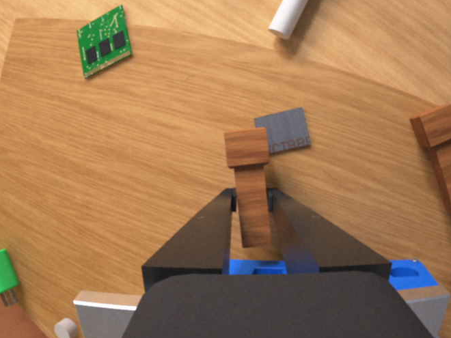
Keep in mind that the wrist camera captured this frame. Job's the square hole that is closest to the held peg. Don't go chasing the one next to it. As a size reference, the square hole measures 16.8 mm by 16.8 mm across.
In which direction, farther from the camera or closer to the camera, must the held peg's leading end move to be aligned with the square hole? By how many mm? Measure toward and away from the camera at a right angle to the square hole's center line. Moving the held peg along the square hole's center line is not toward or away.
closer, 8.6 mm

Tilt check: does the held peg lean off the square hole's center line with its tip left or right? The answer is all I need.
right

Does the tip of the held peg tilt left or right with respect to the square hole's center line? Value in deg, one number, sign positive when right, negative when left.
3.4

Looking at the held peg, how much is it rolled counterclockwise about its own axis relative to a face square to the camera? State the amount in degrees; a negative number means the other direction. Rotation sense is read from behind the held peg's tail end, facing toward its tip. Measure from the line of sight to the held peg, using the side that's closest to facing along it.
1.2

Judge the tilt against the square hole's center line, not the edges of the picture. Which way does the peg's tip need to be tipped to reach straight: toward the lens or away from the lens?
Away from the lens, by 5.3°.

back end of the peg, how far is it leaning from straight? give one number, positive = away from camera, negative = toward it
+5.3°

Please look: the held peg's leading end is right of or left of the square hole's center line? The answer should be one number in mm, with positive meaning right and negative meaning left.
-5.6

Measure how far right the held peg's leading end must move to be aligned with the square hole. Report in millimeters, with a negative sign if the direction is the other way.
5.6

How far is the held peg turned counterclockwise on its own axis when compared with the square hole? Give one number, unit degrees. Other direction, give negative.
13.5
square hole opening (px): [267, 273]
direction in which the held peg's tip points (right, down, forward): [0.11, 0.99, 0.06]
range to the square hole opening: 18.4 cm
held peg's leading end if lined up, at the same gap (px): [266, 248]
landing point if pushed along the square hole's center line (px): [257, 268]
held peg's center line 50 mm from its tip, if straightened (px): [252, 156]
